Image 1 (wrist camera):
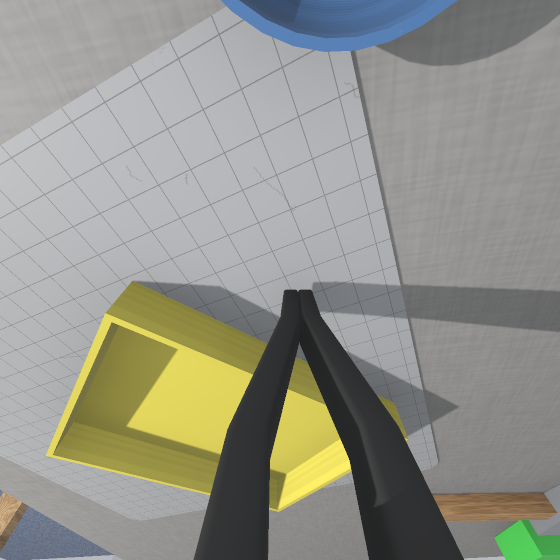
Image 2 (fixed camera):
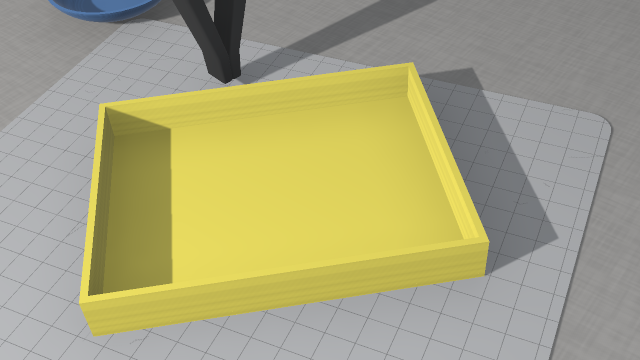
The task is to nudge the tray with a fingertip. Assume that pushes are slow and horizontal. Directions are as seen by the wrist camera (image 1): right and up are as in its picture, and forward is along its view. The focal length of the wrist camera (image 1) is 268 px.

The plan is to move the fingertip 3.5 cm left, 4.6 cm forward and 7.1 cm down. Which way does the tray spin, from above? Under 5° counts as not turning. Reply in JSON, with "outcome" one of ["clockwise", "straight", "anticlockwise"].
{"outcome": "straight"}

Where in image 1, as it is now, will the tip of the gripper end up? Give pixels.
(244, 398)

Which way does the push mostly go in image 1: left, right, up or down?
down

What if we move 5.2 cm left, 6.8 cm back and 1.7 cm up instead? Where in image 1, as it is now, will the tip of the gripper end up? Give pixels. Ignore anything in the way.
(132, 270)

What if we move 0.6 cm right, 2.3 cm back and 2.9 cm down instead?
(313, 372)
